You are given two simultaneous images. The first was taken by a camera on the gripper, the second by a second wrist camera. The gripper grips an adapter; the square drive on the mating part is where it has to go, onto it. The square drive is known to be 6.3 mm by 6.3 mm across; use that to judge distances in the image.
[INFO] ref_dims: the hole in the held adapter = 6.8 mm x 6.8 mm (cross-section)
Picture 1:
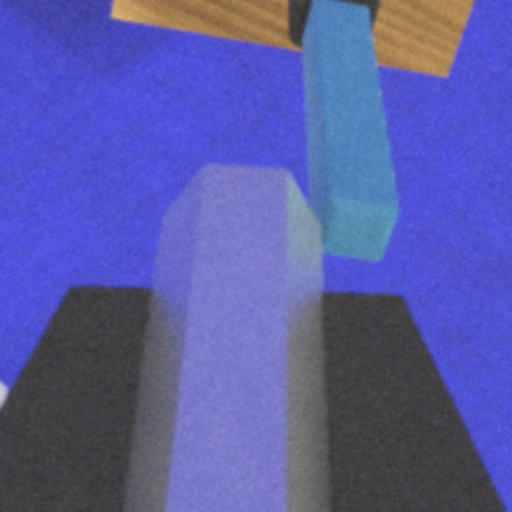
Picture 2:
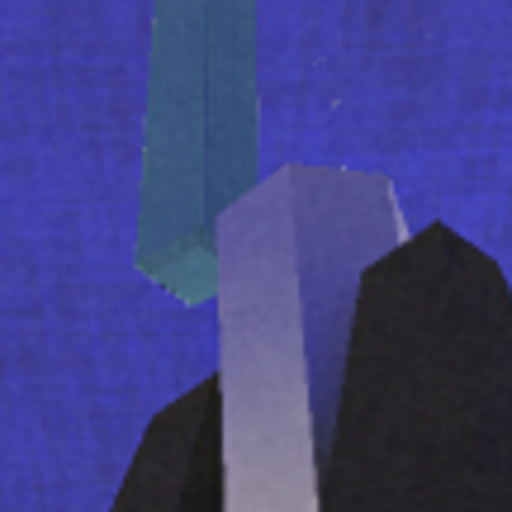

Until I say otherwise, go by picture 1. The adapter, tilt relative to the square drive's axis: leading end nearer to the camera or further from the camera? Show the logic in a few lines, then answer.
If it were straight, the adapter would be seen about 41° from end-on
It's seen about 39° from end-on
Its tail end leans 41 - 39 = 2° nearer to the camera, so its leading end points further from the camera
Answer: further
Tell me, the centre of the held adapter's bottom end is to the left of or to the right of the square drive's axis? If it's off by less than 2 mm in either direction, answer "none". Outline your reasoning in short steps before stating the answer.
Leading end at [242, 219], square drive at [355, 235]
Gap along the axis ≈ 0.4 mm
Pushed straight on, it lands at [242, 215]
Its miss has a component of 112.5 px to the left
Scale that way ≈ 11.75 px/mm
Offset = 112.5 / 11.75 = 9.6 mm
Answer: left
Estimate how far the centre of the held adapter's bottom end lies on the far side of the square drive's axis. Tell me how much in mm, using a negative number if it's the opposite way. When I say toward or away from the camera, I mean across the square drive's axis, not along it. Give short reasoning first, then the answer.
Picture 1: leading end at [242, 219], square drive at [355, 235]
Picture 2: leading end at [314, 222], square drive at [197, 277]
Let g be the gap along the axis, d the offset away from picture 1's camera, and s the offset to the right in picture 1
s ≈ -9.6 mm
In picture 1 it looks -2.2 mm out along the axis: 0.68 g + 0.74 d + 0.05 s = -2.2
In picture 2 it looks -3.6 mm out along the axis: 0.79 g - 0.35 d + 0.5 s = -3.6
Solving: g = 0.3 mm, d = -2.6 mm
Answer: -2.6
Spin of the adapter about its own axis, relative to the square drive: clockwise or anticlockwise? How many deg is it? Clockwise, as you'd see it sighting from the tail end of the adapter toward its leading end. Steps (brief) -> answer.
Across its leading end, its midline runs from [167, 214] to [316, 224]
Matched to the square drive, that would run from [168, 206] to [314, 231]
So it's rolled about 8° anticlockwise
Answer: 8° anticlockwise
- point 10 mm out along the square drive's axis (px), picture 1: [364, 323]
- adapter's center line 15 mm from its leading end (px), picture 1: [234, 353]
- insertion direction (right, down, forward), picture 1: [-0.02, -0.51, 0.86]
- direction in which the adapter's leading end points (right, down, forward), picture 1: [0.00, -0.48, 0.88]
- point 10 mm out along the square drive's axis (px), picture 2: [193, 405]
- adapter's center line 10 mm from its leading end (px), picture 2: [327, 351]
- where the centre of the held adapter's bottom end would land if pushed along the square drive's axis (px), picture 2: [313, 217]
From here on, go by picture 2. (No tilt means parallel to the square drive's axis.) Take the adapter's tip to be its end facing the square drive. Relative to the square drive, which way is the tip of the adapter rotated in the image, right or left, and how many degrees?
Left, 2 degrees
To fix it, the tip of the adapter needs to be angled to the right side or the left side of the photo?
It needs to be angled to the right side.
